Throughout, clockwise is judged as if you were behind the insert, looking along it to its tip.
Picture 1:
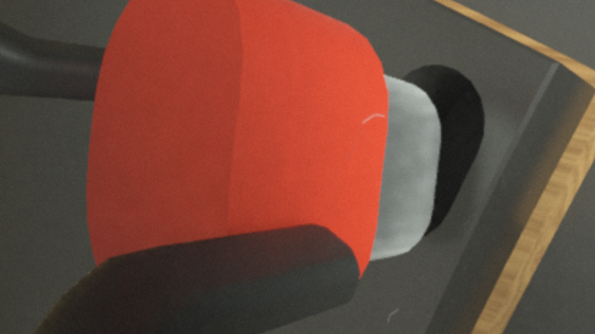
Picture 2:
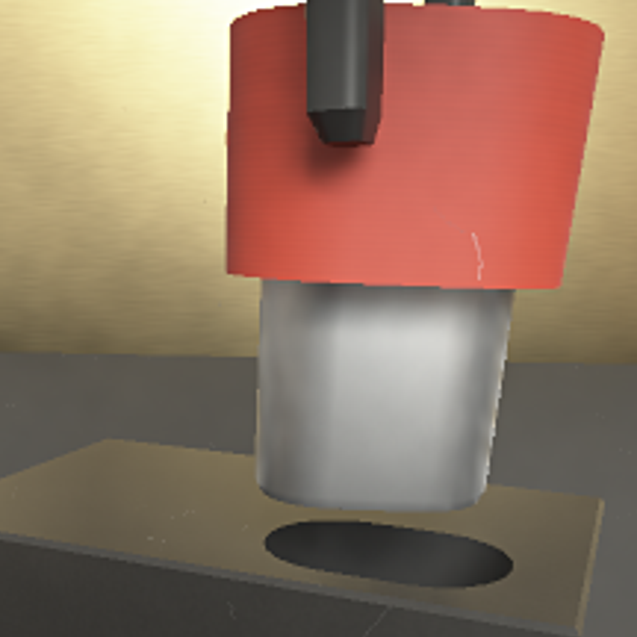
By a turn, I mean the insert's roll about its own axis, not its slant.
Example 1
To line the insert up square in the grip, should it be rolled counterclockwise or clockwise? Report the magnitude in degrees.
22° clockwise
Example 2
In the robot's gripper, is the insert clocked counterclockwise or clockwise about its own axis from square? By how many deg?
22° counterclockwise
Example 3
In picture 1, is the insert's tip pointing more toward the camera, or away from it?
away
